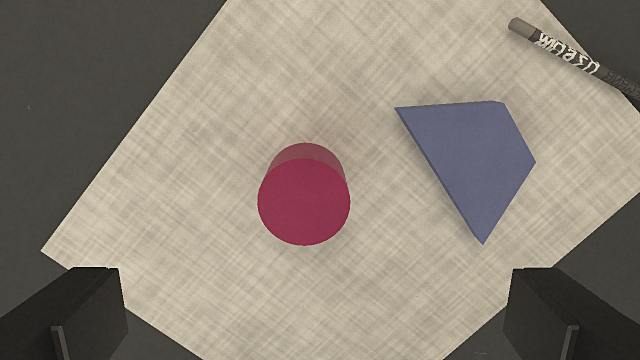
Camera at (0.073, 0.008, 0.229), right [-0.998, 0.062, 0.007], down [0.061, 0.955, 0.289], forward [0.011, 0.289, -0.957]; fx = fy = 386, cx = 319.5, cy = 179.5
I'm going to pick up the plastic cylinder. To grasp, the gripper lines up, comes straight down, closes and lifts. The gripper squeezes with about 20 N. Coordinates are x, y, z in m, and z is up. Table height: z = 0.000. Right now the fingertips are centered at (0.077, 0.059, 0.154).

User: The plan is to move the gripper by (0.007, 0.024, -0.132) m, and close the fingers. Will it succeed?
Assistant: Yes.
